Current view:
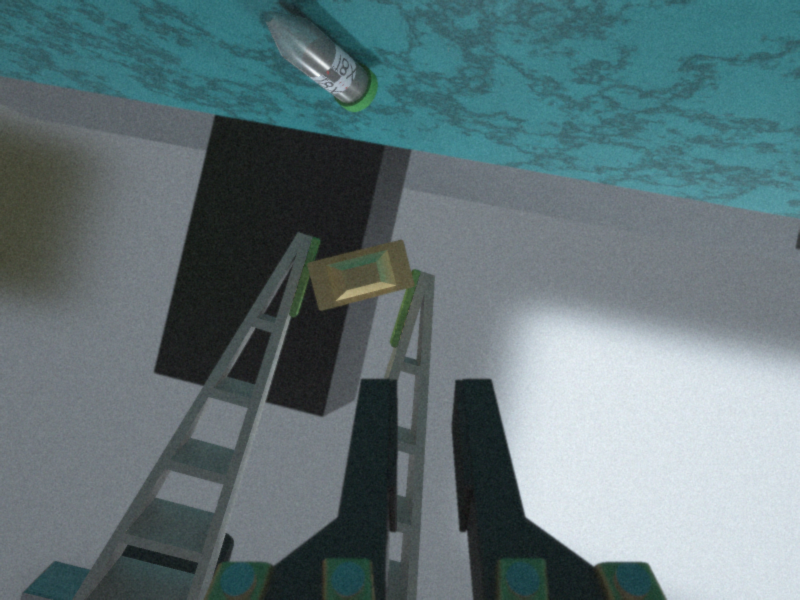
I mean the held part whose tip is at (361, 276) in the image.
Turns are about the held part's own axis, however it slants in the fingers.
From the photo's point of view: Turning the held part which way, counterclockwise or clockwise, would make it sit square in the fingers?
clockwise
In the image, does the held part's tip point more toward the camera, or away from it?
toward
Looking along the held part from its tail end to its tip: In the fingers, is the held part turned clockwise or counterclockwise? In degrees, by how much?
clockwise, 32°
